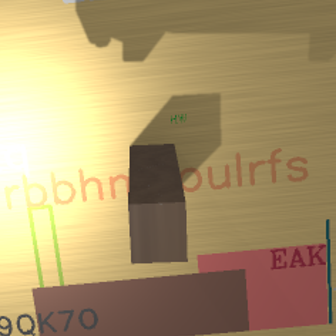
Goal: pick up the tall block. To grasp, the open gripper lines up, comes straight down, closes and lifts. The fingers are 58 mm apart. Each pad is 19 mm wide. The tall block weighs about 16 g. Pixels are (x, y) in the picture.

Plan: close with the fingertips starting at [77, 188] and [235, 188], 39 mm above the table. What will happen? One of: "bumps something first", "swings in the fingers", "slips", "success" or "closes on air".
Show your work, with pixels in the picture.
Way in: clear.
The fingers overlap it by 27 mm from their tips.
Width at the pads: 18 mm
Once gripped, the pads press on it head-on.
Weight: about 16 g
Center of mass: [155, 196], 6 mm horizontally from the middle of where it's gripped
The pads can hold that.
Answer: success
